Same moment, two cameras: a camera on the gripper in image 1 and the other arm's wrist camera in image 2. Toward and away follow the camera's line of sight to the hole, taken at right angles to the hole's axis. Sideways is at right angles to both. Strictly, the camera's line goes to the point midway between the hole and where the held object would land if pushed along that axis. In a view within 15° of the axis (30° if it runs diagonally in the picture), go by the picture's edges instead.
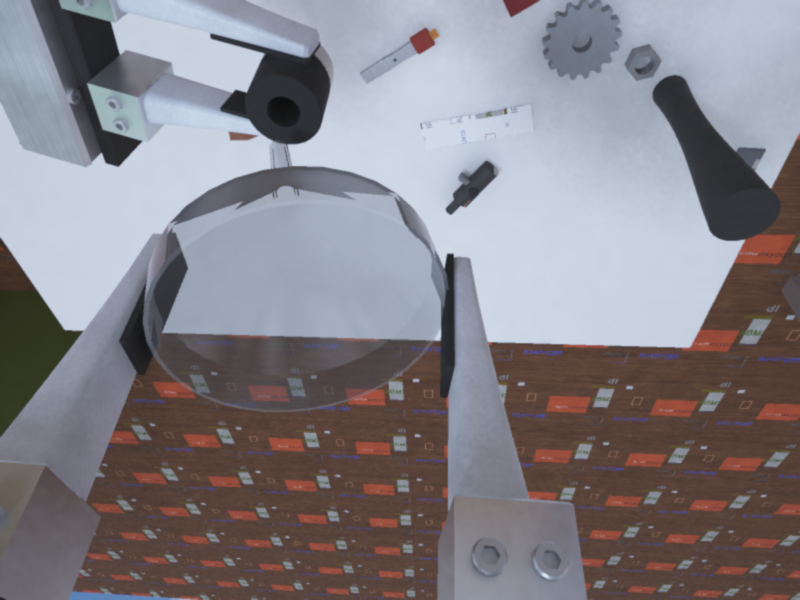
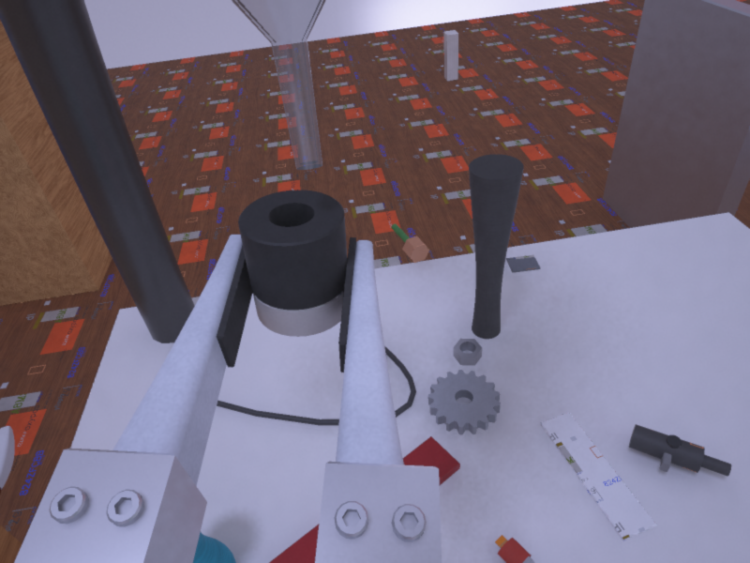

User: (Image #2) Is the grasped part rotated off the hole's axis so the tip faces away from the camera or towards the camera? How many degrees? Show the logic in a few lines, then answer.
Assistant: If it were straight, the grasped part would be seen about 64° from end-on
It's seen about 81° from end-on
Its back end leans 81 - 64 = 17° away from the camera, so its tip points towards the camera
Answer: towards, 17 degrees
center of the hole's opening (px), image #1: [283, 112]
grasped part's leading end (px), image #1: [278, 148]
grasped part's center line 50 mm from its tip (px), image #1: [297, 267]
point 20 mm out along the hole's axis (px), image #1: [269, 154]
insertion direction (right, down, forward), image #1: [0.05, -0.76, 0.65]
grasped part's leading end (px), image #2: [309, 167]
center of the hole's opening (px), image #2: [291, 214]
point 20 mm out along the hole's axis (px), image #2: [278, 120]
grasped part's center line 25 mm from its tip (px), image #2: [286, 25]
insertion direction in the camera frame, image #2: [0.02, 0.78, 0.62]
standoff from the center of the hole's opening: 10.4 mm
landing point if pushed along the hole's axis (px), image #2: [314, 213]
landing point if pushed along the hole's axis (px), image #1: [285, 126]
